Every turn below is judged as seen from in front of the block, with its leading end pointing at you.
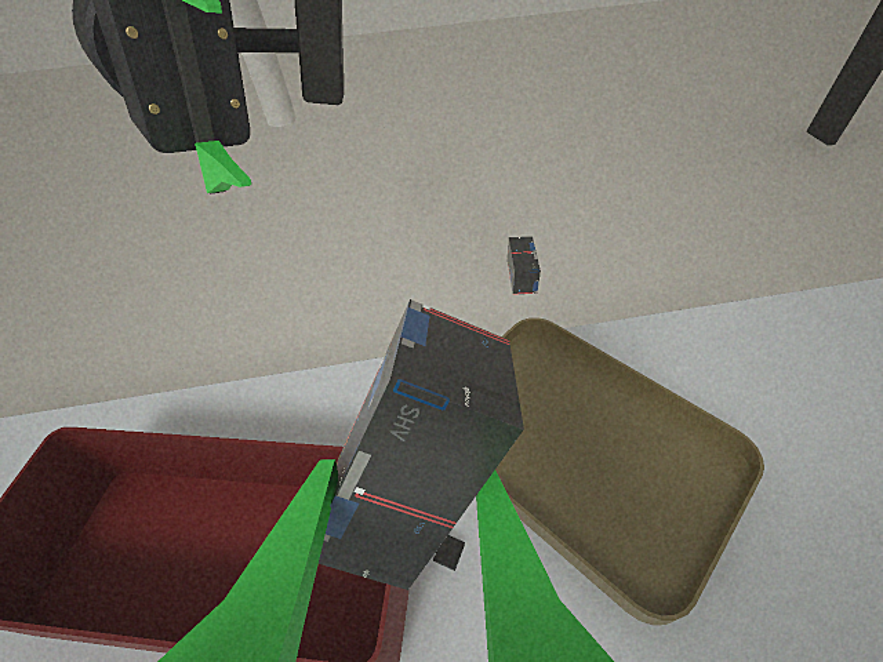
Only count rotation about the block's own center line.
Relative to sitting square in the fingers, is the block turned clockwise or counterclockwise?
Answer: Counterclockwise
